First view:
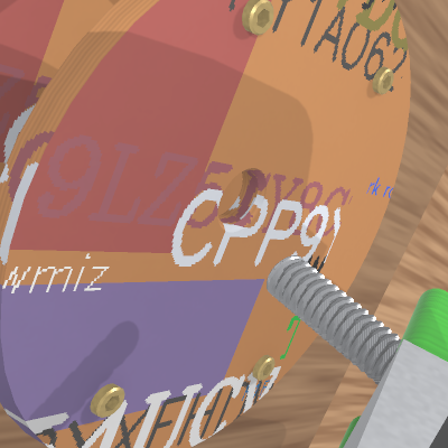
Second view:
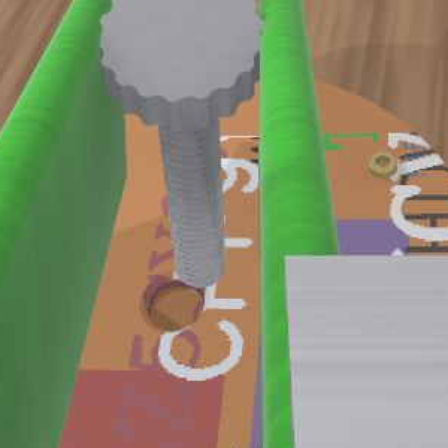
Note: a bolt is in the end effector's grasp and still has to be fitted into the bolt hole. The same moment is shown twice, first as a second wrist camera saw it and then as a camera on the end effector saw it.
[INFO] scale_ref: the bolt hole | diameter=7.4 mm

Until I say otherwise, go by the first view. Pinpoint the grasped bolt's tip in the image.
(284,274)
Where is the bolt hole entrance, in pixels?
(242,200)
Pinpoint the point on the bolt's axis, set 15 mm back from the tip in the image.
(369,344)
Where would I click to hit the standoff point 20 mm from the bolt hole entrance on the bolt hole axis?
(373,266)
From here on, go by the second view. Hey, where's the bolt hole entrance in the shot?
(174,300)
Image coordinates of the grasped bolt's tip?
(200,265)
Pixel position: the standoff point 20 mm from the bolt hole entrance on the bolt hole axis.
(144,197)
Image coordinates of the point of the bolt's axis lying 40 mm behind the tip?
(182,51)
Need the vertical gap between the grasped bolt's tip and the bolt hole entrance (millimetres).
11 mm
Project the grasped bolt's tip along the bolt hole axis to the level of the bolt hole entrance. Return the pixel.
(214,317)
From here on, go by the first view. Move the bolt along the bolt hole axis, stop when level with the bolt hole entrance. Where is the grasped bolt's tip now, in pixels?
(216,238)
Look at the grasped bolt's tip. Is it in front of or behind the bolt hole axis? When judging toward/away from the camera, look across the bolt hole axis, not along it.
In front
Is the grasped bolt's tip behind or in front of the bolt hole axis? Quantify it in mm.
In front, 1 mm
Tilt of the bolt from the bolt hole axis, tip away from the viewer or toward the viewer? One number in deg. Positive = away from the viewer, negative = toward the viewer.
+7
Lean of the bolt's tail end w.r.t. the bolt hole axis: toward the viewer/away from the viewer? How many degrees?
Toward, 7°
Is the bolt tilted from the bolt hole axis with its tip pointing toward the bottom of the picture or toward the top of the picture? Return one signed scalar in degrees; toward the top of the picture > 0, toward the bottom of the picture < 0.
+10
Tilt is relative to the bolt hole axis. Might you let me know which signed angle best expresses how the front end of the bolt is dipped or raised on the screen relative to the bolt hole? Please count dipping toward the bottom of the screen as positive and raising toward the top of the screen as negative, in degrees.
-10°
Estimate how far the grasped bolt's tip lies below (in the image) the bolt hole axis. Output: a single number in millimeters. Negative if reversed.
+6
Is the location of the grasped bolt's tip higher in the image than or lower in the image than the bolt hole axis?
Lower
